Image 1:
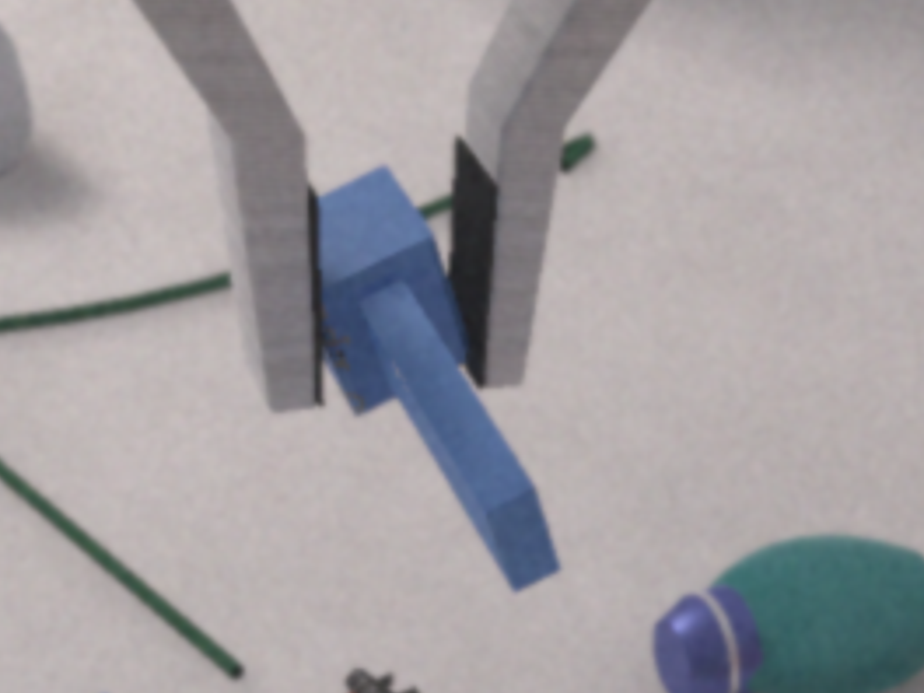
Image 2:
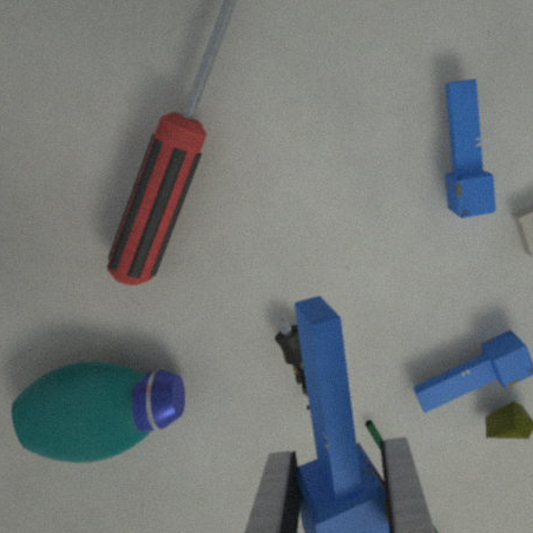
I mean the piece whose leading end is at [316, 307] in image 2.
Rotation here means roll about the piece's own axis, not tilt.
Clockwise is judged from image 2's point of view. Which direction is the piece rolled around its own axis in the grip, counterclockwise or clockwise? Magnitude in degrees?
21° counterclockwise
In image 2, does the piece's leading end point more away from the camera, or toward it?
Toward
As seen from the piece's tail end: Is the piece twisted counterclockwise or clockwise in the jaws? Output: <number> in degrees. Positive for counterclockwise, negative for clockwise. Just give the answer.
-21
